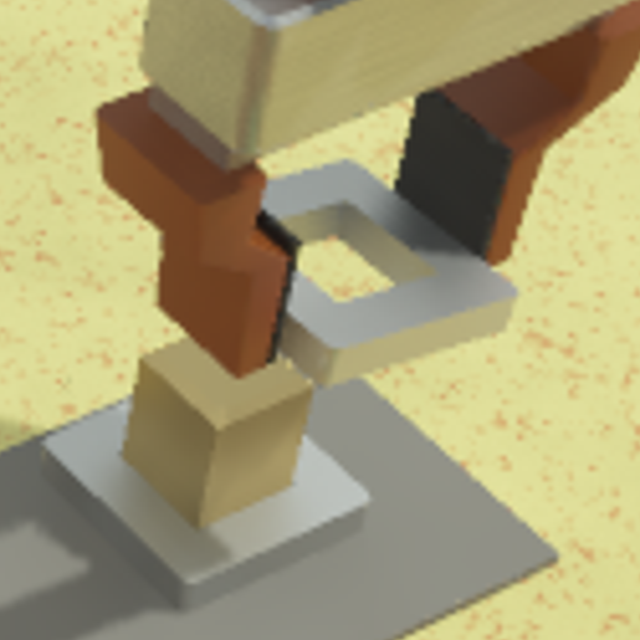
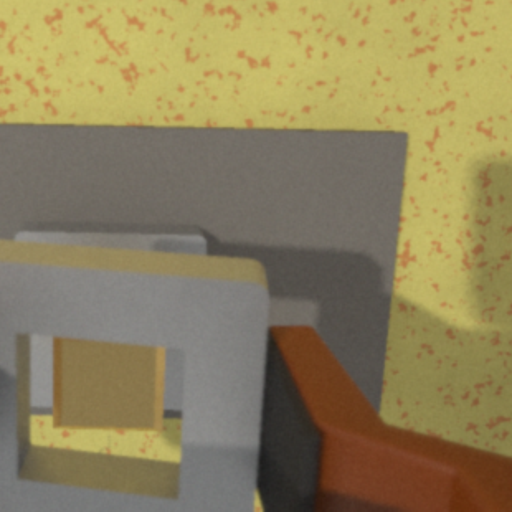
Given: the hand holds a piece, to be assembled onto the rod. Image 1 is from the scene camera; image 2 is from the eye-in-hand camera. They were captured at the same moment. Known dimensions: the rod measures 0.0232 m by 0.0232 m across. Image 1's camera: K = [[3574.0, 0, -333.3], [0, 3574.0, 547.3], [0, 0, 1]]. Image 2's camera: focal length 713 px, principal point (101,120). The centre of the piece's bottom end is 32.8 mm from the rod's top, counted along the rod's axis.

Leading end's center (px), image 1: (331,287)
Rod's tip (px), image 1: (228,362)
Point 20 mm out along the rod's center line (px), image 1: (245,281)
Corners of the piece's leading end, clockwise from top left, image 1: (151,245), (339,193), (511,330), (321,389)
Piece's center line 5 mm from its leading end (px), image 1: (338,264)
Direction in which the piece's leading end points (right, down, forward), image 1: [-0.15, 0.77, 0.62]
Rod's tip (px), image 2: (108,384)
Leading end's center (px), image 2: (106,385)
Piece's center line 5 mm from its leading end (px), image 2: (101,404)
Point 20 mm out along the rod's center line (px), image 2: (108,446)
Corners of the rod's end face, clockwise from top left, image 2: (62,340), (156,342), (153,428), (61,426)
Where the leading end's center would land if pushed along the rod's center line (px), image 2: (107,295)
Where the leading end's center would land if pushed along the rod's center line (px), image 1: (299,423)
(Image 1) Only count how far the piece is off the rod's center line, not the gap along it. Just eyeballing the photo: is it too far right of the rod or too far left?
It's too far right.
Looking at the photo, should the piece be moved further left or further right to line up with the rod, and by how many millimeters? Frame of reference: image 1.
Further left, 15.0 mm
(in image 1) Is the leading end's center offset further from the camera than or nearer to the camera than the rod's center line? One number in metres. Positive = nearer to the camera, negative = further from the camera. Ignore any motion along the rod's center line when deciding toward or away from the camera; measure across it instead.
0.0126
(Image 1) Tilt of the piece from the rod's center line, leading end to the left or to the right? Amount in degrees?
Left, 4°
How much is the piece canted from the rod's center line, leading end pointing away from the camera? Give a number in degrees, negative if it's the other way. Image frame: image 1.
-8
